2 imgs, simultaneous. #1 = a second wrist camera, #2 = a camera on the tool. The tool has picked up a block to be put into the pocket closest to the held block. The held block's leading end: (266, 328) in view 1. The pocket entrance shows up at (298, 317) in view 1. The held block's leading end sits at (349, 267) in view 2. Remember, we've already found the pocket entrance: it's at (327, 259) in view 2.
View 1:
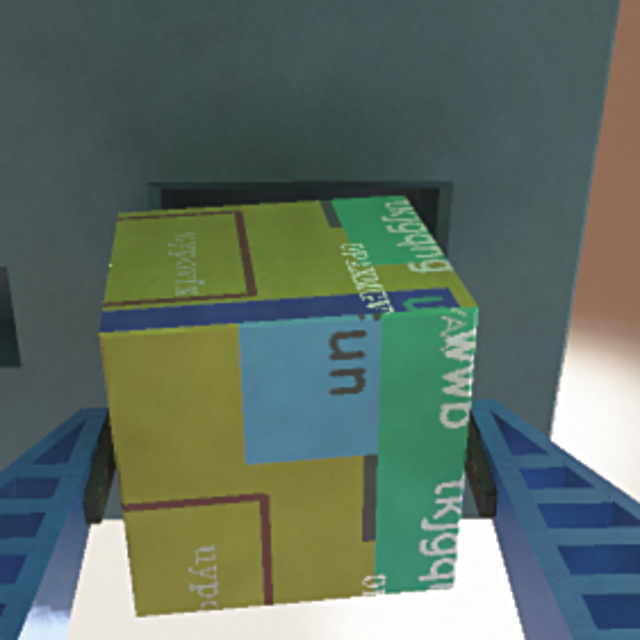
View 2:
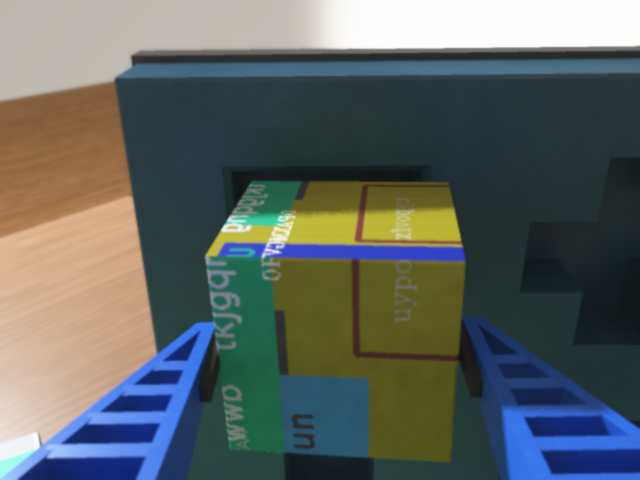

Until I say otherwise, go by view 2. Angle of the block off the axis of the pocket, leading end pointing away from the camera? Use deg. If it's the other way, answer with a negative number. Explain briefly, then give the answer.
Leading end at (349, 267)
30 mm back along its center line: (340, 328)
If it were straight, that would be at (353, 329)
The difference has a component of 0.8 px toward the camera
At about 3.64 px/mm, that's 0.8 / 3.64 = 0.2 mm
Its tail end leans asin(0.2 / 30) = 0° that way
Answer: 0
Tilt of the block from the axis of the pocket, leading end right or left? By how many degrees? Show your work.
Leading end at (349, 267)
30 mm back along its center line: (340, 328)
If it were straight, that would be at (353, 329)
The difference has a component of 12.8 px left
At about 4.34 px/mm, that's 12.8 / 4.34 = 2.9 mm
Its tail end leans asin(2.9 / 30) = 6° that way, so its leading end points right
Answer: 6° right
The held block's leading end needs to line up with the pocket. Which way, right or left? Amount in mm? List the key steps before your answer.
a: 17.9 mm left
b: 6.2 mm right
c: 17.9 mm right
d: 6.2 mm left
Leading end at (349, 267), pocket at (327, 259)
Gap along the axis ≈ 4.8 mm
Pushed straight in, it lands at (349, 259)
Its miss has a component of 21.9 px right
Scale that way ≈ 3.55 px/mm
Offset = 21.9 / 3.55 = 6.2 mm
Answer: d
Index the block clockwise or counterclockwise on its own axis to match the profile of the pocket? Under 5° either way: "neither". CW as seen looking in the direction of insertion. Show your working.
Across its leading end, its midline runs from (261, 265) to (441, 269)
Matched to the pocket, that would run from (261, 263) to (440, 271)
So it's rolled about 1° counterclockwise
Answer: neither
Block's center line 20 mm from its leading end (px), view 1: (277, 385)
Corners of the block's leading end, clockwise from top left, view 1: (121, 214), (400, 197), (391, 427), (147, 446)
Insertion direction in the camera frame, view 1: [0.01, -0.43, 0.90]
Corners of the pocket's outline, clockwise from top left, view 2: (230, 173), (423, 172), (413, 334), (242, 335)
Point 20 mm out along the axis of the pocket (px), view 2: (327, 295)
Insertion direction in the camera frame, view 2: [0.01, -0.43, 0.90]
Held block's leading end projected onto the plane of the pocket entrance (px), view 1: (266, 316)
